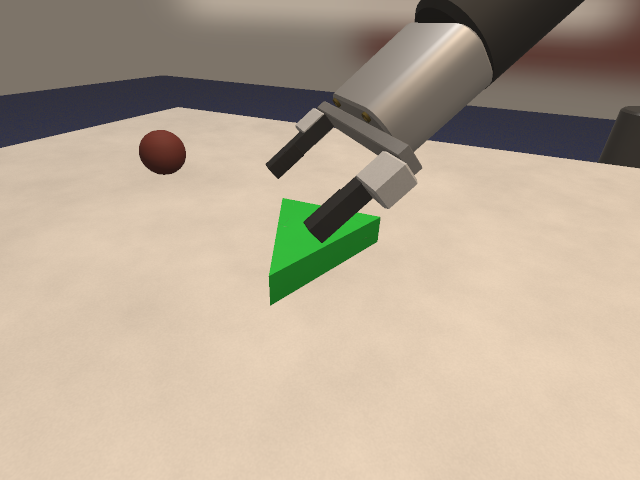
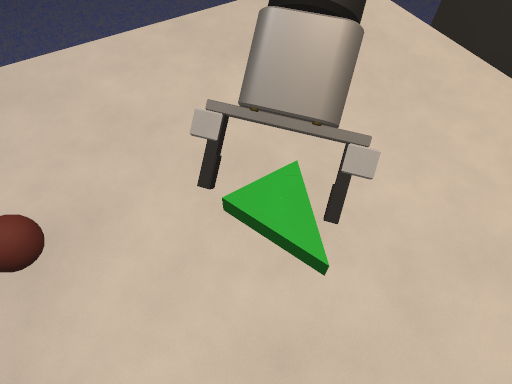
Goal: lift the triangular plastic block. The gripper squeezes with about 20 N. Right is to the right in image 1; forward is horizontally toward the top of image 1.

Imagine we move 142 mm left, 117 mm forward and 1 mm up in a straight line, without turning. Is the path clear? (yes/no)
no
